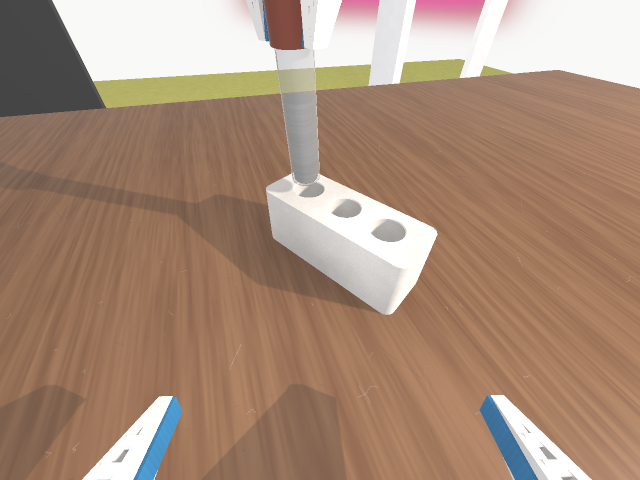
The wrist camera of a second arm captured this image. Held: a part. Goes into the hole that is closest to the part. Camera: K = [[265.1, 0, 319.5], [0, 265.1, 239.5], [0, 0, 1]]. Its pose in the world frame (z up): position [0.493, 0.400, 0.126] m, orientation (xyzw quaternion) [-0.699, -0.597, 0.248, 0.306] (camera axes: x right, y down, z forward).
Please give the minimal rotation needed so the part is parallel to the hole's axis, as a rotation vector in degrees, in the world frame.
[-4, -5, 0]
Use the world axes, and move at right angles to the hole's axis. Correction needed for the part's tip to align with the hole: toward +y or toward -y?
+y
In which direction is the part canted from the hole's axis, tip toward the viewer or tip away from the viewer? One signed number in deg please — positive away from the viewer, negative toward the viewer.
5.7
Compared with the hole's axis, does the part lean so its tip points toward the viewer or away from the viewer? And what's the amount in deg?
Away, 5.7 degrees
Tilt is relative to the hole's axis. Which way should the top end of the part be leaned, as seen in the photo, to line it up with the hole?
Right
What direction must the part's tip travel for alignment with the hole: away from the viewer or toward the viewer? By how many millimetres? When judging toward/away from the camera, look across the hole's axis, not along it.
Away, 1.5 mm
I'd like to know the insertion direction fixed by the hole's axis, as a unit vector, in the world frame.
[0.00, 0.00, -1.00]
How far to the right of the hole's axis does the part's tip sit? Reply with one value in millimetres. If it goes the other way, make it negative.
-1.4
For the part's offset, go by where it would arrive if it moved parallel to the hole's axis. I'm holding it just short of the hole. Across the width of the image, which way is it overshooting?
To the left.
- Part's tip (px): (306, 178)
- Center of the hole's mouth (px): (308, 188)
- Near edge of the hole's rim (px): (309, 197)
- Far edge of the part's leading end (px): (306, 171)
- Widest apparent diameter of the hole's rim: 30 px
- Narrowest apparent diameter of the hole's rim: 16 px
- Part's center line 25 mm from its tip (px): (302, 137)
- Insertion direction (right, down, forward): [-0.02, 0.72, 0.69]
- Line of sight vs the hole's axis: 57.3 degrees
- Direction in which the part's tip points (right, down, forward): [0.04, 0.65, 0.76]
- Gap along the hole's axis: 7.8 mm
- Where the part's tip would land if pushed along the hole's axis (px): (306, 190)
